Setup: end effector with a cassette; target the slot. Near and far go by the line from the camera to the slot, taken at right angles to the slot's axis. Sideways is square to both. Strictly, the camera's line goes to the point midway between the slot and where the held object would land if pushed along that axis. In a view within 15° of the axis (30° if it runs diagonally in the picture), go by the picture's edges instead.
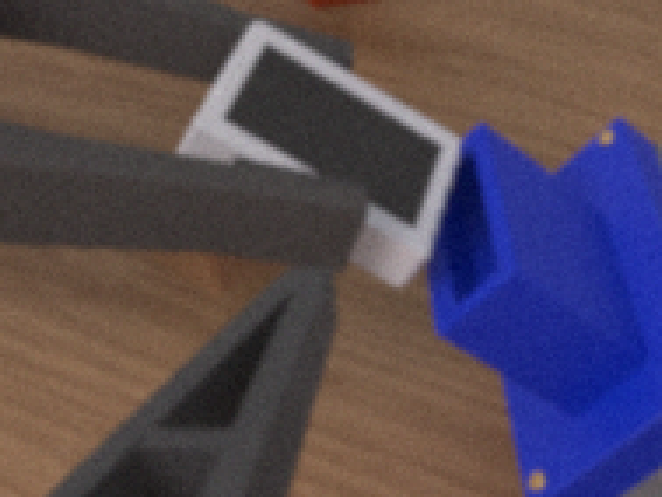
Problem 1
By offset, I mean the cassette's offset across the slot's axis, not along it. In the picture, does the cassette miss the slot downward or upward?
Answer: It misses downward in the picture.
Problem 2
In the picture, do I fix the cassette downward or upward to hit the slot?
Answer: Fix it upward in the picture.
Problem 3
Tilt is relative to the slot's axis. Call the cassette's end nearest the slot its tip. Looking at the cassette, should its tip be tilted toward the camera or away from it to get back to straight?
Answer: away
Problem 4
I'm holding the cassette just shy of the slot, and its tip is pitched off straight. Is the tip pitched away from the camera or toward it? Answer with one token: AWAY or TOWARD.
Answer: TOWARD
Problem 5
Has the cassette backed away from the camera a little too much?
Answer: Yes
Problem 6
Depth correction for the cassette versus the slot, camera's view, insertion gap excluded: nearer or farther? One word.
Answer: nearer
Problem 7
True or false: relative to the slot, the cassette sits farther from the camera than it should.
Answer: True
